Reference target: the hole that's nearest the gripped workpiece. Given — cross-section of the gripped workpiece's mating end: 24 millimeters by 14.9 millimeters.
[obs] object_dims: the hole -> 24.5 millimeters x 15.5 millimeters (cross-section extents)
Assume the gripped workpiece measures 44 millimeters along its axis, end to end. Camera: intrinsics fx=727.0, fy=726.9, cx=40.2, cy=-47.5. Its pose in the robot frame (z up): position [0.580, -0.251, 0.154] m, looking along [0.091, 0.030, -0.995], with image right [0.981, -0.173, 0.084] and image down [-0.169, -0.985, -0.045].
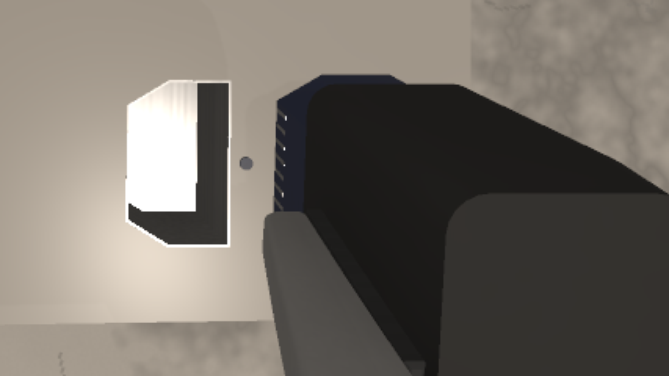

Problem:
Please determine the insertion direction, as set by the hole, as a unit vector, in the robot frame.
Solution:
[0.00, 0.00, -1.00]

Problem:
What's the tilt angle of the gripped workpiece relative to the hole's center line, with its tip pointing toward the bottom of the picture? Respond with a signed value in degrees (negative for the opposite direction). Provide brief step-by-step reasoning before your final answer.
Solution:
Tip at (329, 160)
30 mm back along its center line: (454, 280)
If it were straight, that would be at (480, 235)
The difference has a component of 45.2 px toward the bottom of the picture
At about 10.74 px/mm, that's 45.2 / 10.74 = 4.2 mm
Its back end leans asin(4.2 / 30) = 8° that way, so its tip points toward the top of the picture
So: -8

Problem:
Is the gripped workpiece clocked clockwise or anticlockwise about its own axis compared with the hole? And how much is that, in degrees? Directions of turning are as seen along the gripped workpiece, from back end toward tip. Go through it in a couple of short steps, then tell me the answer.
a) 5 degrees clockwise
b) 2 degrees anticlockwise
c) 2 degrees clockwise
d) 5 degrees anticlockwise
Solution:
Across its tip, its midline runs from (325, 244) to (332, 73)
Matched to the hole, that would run from (323, 244) to (335, 73)
So it's rolled about 2° anticlockwise
So: b

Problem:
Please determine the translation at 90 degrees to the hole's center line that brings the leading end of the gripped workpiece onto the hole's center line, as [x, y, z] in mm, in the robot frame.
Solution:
[-17.3, -0.5, 0.0]

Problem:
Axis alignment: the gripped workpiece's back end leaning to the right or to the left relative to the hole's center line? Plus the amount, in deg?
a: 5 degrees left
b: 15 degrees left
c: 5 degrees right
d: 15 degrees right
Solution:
a

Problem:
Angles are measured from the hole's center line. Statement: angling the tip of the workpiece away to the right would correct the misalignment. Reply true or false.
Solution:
false

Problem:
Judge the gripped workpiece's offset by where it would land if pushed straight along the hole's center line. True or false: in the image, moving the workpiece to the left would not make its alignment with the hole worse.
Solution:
True

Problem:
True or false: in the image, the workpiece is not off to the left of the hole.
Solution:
True

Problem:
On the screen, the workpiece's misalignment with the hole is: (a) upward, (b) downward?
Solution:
(a) upward

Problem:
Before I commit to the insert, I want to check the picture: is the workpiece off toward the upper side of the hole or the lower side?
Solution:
It's off toward the upper side in the picture.

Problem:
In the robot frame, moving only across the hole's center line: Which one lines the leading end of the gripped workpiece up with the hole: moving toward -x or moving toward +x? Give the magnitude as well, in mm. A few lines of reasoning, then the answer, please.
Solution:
Move to the right ≈ -16.9 mm, along [0.98, -0.17, 0.00]
Move toward the bottom of the picture ≈ 3.4 mm, along [-0.17, -0.98, 0.00]
x: -16.9 × 0.98 + 3.4 × -0.17 = -17.1 mm
So: -x, 17.1 mm

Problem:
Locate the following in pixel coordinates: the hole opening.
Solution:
(178, 162)

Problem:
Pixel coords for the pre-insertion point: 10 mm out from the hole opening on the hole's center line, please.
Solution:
(198, 180)

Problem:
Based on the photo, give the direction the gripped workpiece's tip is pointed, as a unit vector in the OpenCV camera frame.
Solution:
[0.00, -0.10, 1.00]

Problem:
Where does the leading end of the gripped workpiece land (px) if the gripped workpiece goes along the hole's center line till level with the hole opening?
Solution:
(285, 138)

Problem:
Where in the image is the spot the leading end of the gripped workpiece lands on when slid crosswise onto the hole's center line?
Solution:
(207, 188)
